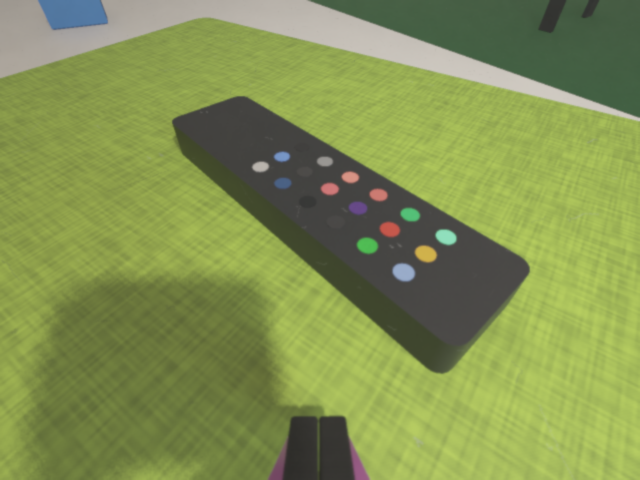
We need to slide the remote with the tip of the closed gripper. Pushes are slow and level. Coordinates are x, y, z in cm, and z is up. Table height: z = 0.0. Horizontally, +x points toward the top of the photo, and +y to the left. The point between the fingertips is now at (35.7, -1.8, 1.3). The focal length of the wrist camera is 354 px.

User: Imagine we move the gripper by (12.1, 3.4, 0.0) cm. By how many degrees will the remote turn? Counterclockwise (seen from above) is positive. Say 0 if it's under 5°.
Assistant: -11
